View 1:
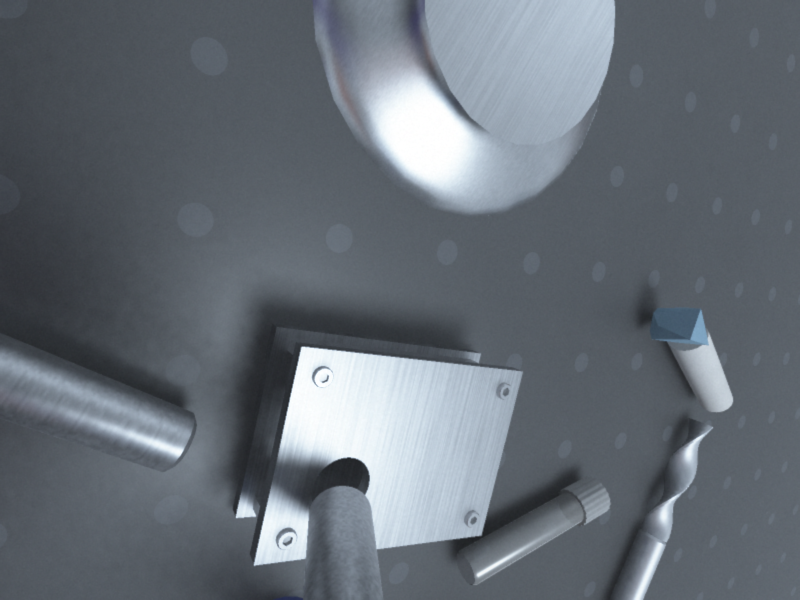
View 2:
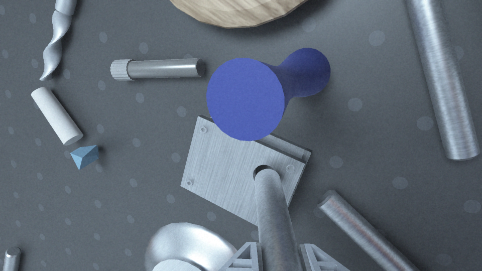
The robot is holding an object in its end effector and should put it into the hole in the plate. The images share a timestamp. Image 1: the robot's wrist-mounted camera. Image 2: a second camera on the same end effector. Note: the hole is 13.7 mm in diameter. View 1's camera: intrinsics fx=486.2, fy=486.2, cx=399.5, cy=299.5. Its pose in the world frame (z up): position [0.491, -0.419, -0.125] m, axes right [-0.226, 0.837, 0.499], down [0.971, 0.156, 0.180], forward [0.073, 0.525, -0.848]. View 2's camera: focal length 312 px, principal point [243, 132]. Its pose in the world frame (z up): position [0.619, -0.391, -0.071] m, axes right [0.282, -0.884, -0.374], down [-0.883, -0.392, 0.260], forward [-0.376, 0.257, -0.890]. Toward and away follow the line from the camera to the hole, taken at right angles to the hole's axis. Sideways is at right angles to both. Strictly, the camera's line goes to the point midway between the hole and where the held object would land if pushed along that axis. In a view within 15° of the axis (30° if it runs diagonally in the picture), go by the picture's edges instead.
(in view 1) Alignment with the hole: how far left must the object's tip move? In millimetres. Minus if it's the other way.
-3.0
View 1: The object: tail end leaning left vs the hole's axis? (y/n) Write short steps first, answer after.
Leading end at [340, 510]
10 mm back along its center line: [341, 544]
If it were straight, that would be at [361, 539]
The difference has a component of 18.8 px left
At about 5.75 px/mm, that's 18.8 / 5.75 = 3.3 mm
Its tail end leans asin(3.3 / 10) = 19° that way, so its leading end points right
Answer: Yes
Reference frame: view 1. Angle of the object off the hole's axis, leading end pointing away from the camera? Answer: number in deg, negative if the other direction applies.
11
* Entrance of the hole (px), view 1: [341, 486]
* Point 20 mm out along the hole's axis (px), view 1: [385, 542]
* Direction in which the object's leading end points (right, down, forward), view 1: [-0.14, -0.20, 0.97]
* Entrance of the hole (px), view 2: [265, 177]
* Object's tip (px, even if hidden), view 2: [267, 179]
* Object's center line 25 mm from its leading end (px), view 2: [271, 205]
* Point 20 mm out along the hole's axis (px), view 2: [251, 194]
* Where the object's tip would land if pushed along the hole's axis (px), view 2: [270, 175]
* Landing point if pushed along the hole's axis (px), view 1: [330, 497]
